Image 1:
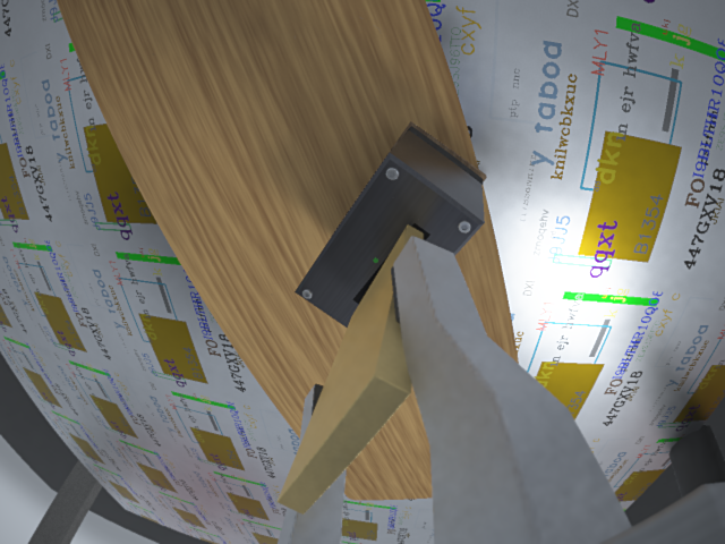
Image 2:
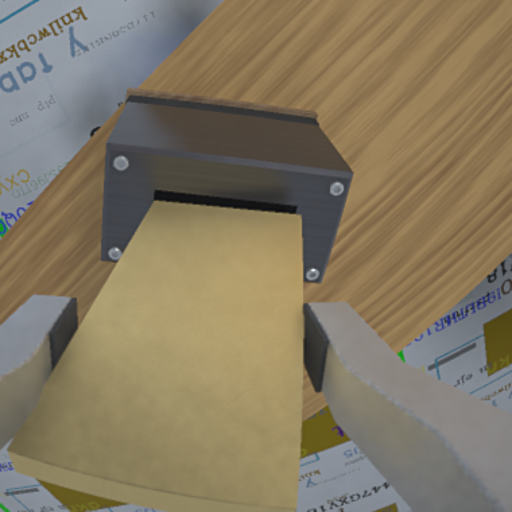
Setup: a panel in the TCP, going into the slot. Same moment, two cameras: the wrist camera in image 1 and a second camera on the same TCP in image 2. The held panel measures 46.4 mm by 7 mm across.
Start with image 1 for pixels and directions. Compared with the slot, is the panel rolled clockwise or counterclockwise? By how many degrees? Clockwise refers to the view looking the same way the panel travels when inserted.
6° counterclockwise
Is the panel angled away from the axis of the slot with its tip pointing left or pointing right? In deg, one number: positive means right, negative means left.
-2
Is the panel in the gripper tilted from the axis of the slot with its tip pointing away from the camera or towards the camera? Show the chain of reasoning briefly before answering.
If it were straight, the panel would be seen about 32° from end-on
It's seen about 23° from end-on
Its tail end leans 32 - 23 = 9° towards the camera, so its tip points away from the camera
Answer: away
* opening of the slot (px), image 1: (389, 269)
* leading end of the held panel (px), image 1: (386, 276)
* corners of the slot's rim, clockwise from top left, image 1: (414, 222), (430, 234), (366, 309), (352, 299)
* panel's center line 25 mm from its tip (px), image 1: (378, 303)
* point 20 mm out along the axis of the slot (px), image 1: (378, 295)
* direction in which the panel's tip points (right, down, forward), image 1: [0.17, -0.35, 0.92]
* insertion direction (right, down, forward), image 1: [0.26, -0.48, 0.84]
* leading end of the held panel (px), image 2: (226, 217)
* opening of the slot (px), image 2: (225, 208)
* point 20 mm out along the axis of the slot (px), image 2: (228, 240)
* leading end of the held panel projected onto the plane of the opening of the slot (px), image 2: (225, 208)
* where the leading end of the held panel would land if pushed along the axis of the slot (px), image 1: (389, 269)
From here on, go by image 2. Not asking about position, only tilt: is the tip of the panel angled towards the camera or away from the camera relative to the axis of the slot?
away
